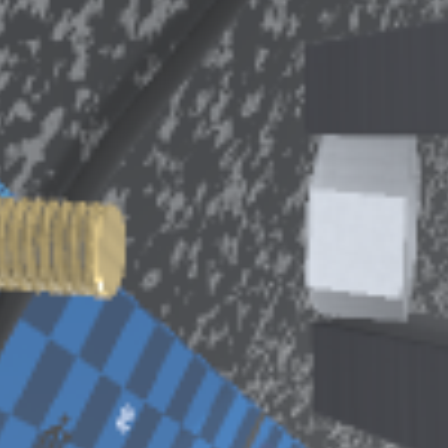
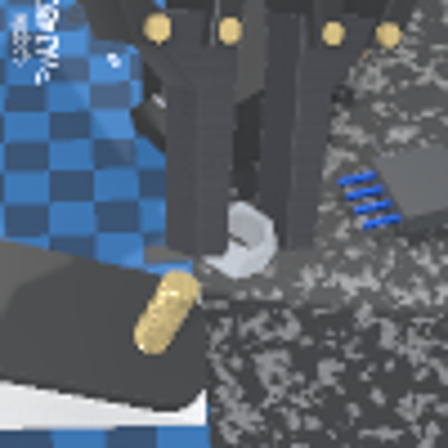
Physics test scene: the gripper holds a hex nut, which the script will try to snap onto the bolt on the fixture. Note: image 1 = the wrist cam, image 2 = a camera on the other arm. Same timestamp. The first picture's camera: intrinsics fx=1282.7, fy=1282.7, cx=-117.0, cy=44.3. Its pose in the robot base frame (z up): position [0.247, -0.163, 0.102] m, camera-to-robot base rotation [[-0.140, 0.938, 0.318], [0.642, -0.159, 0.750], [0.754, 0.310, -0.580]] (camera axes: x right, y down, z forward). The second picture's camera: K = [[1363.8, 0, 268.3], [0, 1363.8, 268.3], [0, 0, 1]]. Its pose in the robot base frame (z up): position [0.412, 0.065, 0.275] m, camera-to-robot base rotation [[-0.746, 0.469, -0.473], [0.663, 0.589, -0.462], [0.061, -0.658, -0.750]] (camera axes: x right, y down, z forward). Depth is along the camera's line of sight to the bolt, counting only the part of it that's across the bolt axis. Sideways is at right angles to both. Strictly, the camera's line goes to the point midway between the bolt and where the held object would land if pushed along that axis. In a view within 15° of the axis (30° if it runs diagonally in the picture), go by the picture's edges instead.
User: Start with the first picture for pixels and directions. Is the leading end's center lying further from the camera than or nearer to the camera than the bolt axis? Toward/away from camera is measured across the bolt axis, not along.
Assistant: Further
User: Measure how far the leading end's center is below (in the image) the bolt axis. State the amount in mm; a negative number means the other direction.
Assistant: -3.4
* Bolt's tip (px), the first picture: (112, 250)
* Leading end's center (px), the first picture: (318, 221)
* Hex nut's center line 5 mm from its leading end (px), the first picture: (386, 228)
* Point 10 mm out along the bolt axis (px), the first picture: (236, 260)
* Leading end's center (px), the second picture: (231, 250)
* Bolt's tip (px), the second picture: (182, 284)
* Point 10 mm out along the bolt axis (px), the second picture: (200, 253)
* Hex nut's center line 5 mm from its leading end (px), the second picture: (240, 235)
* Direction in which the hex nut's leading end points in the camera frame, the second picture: [-0.38, 0.59, 0.71]
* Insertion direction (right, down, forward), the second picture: [-0.40, 0.62, 0.67]
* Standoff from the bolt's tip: 15.5 mm
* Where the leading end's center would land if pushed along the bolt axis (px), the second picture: (202, 297)
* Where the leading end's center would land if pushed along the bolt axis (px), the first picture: (128, 210)
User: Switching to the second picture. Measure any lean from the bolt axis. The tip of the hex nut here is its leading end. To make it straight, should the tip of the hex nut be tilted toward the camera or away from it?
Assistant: The tip should be tilted 3.2° toward the camera.
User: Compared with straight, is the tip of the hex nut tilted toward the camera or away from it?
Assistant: The tip is tilted 3.2° away from the camera.
